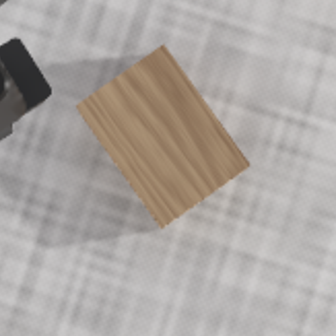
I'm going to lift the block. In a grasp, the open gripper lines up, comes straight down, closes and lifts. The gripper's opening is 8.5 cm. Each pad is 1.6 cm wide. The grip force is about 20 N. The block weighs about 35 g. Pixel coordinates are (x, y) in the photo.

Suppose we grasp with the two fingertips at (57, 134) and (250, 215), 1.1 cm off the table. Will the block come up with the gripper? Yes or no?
No
